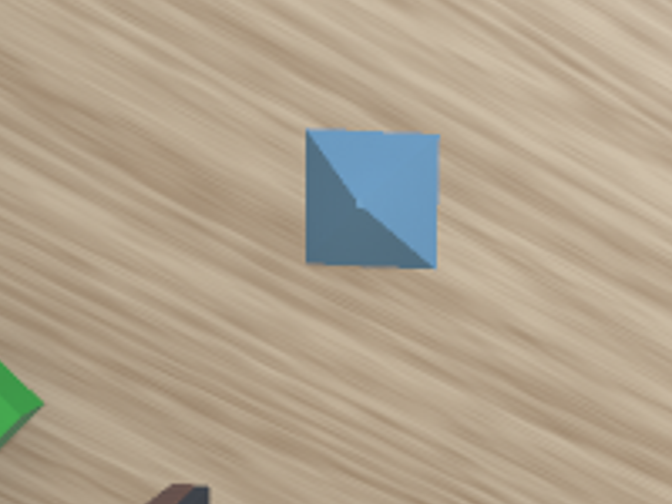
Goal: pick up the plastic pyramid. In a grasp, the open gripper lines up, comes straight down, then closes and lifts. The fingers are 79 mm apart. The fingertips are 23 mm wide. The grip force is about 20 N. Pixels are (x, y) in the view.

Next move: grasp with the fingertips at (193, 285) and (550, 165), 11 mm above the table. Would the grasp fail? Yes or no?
Yes
